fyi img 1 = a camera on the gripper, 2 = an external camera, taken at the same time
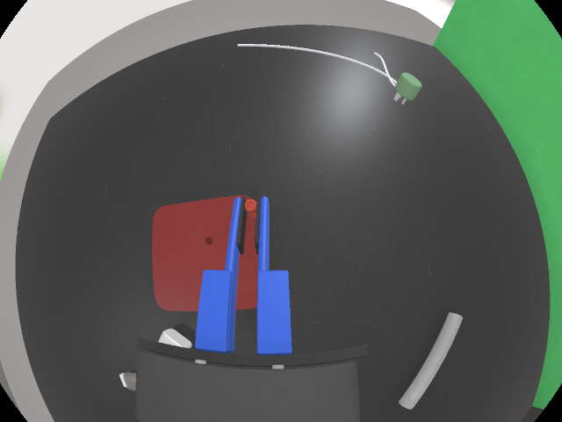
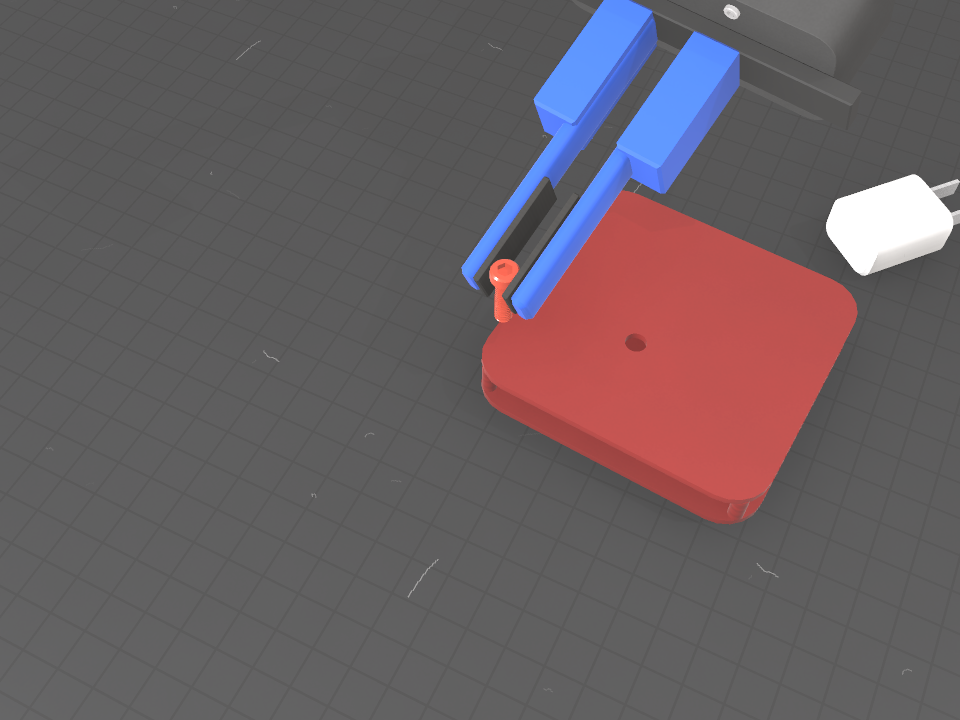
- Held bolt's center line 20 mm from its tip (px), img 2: (504, 277)
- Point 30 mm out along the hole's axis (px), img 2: (648, 285)
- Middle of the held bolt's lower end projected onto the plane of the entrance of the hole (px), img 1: (254, 216)
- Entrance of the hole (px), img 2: (636, 342)
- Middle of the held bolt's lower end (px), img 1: (254, 214)
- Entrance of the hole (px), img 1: (209, 240)
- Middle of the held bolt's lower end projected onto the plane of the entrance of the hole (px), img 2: (503, 323)
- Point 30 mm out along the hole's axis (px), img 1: (195, 233)
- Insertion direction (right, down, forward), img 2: [0.00, 0.56, 0.83]

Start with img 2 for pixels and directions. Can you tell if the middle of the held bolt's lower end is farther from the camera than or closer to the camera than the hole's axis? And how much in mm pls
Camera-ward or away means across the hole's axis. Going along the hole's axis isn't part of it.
Farther, 1.3 mm

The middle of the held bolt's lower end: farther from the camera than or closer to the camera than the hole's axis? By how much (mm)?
Farther, 1.3 mm
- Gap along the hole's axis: 4.3 mm
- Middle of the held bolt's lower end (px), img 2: (503, 315)
